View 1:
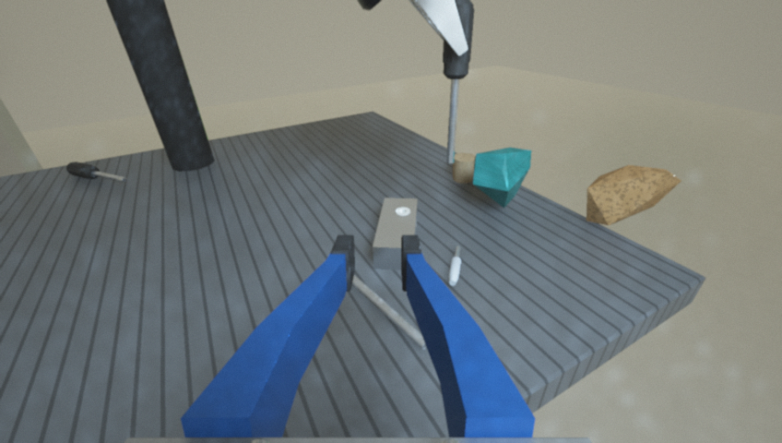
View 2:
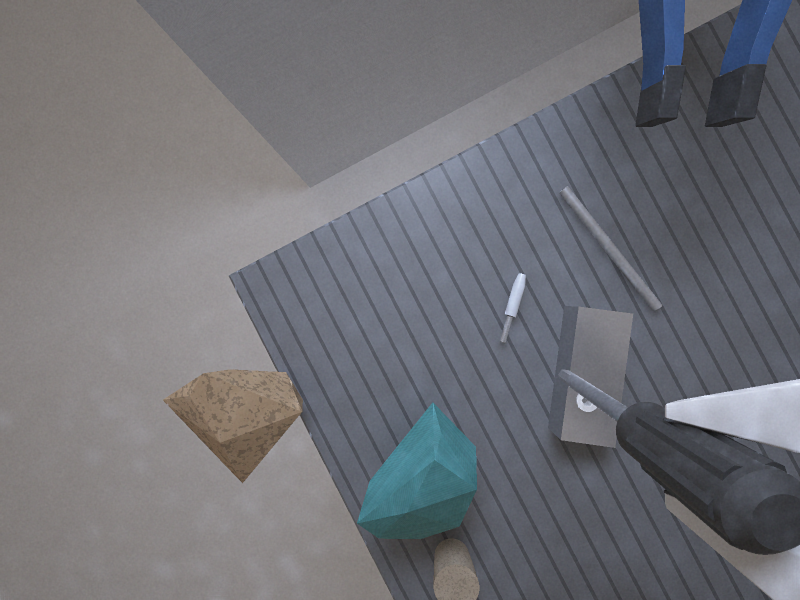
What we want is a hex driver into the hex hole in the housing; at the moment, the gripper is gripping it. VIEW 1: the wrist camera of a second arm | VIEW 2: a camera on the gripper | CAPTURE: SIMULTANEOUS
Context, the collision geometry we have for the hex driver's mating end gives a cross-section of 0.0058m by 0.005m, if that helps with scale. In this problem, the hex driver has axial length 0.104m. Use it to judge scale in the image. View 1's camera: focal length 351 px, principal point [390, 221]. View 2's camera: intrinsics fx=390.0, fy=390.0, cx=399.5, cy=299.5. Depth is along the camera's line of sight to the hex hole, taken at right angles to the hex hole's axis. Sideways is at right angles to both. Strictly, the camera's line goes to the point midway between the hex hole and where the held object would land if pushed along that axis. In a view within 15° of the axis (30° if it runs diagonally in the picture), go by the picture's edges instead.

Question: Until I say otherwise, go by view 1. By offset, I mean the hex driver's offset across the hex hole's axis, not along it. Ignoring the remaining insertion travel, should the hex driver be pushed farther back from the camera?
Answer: Yes.
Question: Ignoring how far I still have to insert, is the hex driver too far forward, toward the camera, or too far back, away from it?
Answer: It's too far forward.
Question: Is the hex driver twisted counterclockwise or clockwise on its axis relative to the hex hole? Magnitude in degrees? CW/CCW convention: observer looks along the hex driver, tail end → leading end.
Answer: 8 deg counterclockwise
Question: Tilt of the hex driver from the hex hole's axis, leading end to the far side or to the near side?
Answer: near side
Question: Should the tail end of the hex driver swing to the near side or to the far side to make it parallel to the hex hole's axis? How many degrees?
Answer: 4 deg to the near side
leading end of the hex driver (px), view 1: [450, 162]
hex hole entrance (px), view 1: [402, 210]
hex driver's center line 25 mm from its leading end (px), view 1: [452, 129]
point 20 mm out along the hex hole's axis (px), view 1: [402, 190]
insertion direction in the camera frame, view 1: [0.03, 0.84, 0.54]
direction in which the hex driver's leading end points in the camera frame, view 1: [0.02, 0.88, 0.48]
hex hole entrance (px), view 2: [588, 401]
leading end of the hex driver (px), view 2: [564, 375]
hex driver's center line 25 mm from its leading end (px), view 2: [588, 391]
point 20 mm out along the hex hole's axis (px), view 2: [604, 410]
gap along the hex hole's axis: 55.8 mm
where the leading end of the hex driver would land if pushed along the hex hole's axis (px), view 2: [527, 356]
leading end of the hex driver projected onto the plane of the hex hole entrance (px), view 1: [446, 224]
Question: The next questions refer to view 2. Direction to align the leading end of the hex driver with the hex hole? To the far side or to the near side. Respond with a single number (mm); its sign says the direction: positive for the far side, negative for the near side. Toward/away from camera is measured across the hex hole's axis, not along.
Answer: 43.0
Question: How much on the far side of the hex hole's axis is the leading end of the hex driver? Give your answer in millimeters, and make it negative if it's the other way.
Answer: -43.0
